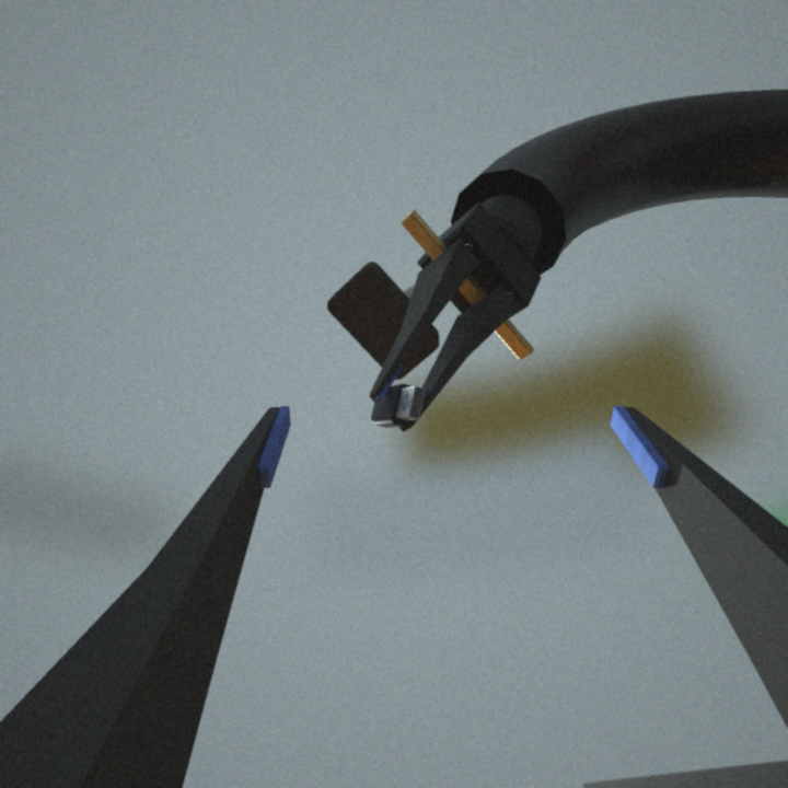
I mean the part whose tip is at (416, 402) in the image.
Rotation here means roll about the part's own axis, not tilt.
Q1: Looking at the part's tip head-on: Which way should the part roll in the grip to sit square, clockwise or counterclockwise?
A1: clockwise

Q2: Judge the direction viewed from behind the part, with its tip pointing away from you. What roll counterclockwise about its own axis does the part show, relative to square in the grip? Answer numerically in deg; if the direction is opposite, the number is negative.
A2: -29

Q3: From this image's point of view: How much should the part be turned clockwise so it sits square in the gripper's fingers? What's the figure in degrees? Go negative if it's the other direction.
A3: +29
